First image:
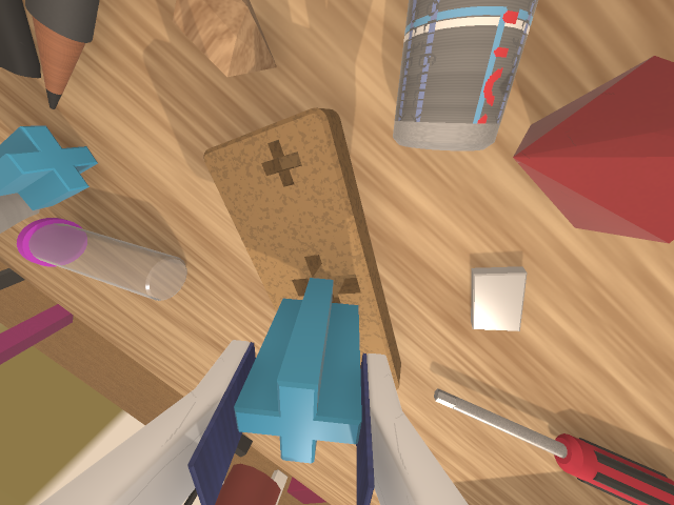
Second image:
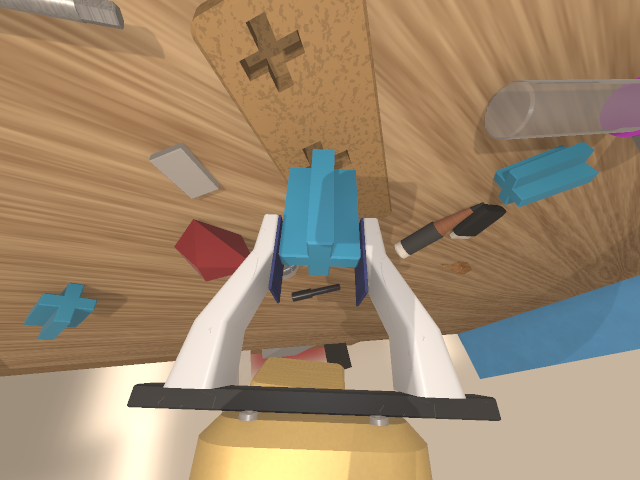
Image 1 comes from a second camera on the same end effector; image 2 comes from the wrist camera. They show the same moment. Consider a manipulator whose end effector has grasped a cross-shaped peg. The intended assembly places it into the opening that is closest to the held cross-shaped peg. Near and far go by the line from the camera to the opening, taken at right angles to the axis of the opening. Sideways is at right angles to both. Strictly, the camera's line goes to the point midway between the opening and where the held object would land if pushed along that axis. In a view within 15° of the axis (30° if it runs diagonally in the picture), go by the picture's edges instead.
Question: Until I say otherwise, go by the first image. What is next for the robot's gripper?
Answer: Swing the cross-shaped peg's tail end 10 deg to the left and 10 deg further from the camera, pivoting on its tip. Twist it 20 deg anticlockwise, as seen from its tail end. Move the cross-shaped peg 3.4 mm to the left and 4.1 mm nearer to the camera. Then guide it straight in.
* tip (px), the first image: [320, 309]
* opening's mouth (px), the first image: [325, 286]
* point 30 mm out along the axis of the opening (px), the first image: [298, 332]
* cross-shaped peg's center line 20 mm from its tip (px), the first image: [313, 343]
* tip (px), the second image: [322, 174]
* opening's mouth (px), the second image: [321, 168]
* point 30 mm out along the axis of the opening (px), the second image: [333, 207]
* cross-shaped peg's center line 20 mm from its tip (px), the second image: [321, 205]
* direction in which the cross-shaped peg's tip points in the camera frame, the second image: [0.03, -0.88, 0.48]
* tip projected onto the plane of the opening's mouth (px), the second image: [318, 161]
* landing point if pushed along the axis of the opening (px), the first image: [328, 295]
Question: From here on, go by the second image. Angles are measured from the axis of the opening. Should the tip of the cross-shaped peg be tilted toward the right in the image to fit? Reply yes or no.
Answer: no
